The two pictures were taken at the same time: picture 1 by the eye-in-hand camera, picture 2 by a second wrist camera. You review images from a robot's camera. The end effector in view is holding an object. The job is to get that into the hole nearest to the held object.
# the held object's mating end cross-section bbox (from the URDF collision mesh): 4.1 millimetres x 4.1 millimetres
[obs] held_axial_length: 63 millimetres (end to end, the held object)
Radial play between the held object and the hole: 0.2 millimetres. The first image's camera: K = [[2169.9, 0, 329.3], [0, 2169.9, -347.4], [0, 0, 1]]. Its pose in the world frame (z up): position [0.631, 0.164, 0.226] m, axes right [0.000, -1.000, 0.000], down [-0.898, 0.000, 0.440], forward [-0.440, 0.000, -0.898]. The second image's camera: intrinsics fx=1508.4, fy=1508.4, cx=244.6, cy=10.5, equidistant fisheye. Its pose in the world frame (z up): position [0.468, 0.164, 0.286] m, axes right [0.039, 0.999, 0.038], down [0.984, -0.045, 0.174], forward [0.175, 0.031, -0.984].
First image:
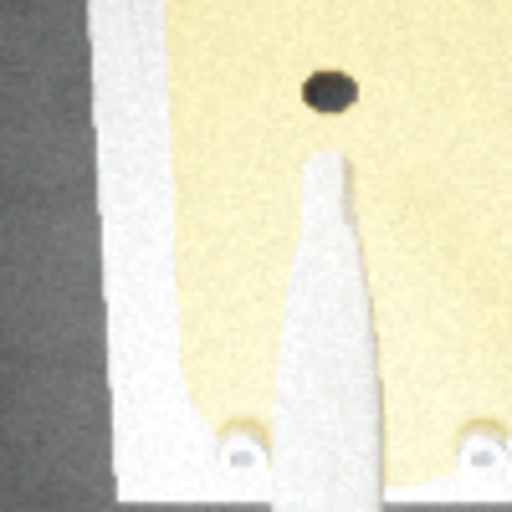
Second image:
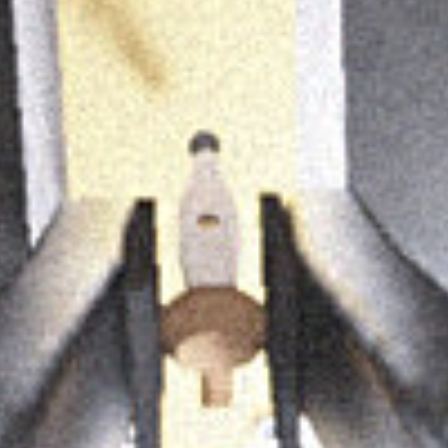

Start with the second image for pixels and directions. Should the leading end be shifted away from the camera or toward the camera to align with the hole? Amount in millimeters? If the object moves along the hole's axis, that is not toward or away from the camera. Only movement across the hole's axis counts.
0.0 mm
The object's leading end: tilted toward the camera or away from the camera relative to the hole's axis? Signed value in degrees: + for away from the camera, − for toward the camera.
0
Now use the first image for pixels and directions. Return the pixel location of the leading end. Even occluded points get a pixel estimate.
[329, 172]
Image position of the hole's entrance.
[329, 91]
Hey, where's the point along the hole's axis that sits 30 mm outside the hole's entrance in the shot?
[329, 364]
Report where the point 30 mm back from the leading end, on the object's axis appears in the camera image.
[329, 477]
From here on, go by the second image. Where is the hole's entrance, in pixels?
[204, 145]
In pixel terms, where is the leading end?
[205, 165]
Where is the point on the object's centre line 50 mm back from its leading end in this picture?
[211, 302]
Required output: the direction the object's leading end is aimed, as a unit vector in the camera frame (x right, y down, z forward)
[-0.04, -0.17, 0.98]
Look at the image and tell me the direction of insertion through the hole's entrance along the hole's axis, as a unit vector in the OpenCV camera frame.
[-0.04, -0.17, 0.98]
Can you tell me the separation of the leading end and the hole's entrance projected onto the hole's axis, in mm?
9.9 mm
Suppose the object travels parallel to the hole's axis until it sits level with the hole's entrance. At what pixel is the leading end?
[204, 145]
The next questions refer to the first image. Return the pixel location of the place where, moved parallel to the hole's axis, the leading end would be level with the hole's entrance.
[329, 91]
